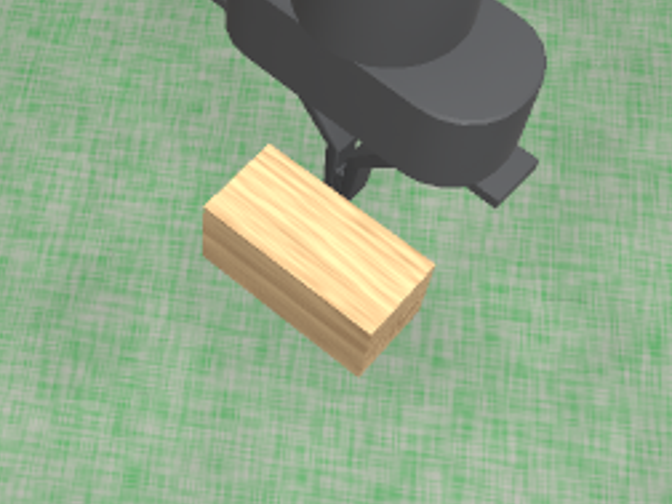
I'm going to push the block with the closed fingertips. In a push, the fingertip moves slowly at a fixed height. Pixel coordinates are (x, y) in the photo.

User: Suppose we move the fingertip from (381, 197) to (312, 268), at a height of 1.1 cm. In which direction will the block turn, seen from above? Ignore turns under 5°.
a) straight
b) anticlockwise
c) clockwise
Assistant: a
